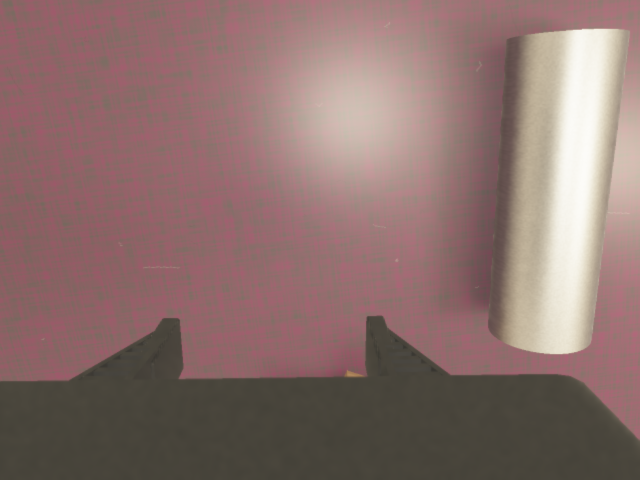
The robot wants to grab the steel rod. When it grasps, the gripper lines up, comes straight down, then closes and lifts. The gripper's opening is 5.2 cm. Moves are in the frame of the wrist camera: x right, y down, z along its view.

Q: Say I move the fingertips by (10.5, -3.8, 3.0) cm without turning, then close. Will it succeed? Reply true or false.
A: false
